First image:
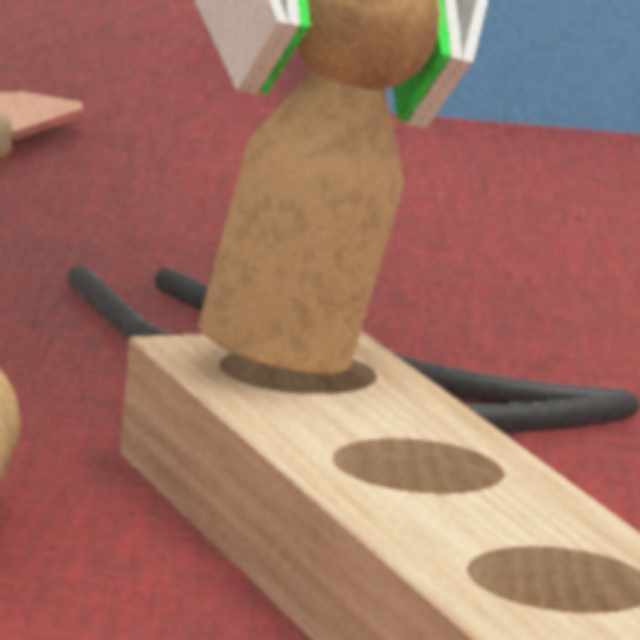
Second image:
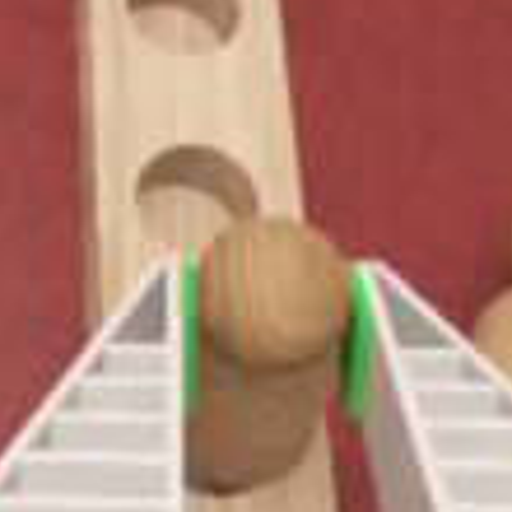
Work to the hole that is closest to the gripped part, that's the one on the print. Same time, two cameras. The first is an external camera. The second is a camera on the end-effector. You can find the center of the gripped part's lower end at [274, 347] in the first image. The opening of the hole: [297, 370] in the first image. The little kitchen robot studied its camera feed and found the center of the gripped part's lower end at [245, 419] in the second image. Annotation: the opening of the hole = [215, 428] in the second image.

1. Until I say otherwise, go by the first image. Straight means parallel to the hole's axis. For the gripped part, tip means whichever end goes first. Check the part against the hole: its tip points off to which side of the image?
Left
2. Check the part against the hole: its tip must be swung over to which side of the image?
Right
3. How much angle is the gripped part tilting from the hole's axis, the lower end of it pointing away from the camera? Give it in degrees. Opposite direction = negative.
-3
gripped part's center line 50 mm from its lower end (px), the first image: [364, 24]
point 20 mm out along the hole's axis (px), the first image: [310, 242]
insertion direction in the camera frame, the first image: [-0.06, 0.92, 0.39]
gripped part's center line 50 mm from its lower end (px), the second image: [270, 298]
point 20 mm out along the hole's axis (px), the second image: [243, 391]
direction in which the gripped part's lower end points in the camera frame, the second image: [0.01, 0.43, 0.90]
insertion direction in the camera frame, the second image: [-0.17, 0.41, 0.90]
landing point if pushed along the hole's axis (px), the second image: [240, 426]
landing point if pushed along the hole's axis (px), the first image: [271, 372]
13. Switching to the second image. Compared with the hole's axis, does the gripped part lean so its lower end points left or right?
right
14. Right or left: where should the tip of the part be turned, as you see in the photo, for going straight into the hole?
left
